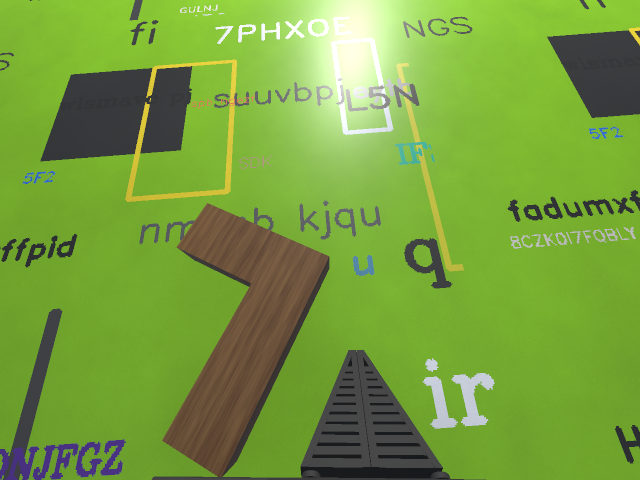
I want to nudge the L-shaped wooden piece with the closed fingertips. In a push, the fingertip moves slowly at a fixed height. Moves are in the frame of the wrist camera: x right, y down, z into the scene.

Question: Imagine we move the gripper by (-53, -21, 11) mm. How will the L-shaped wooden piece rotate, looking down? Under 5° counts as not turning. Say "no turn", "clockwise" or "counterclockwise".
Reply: no turn

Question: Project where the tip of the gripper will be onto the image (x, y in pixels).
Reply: (243, 307)
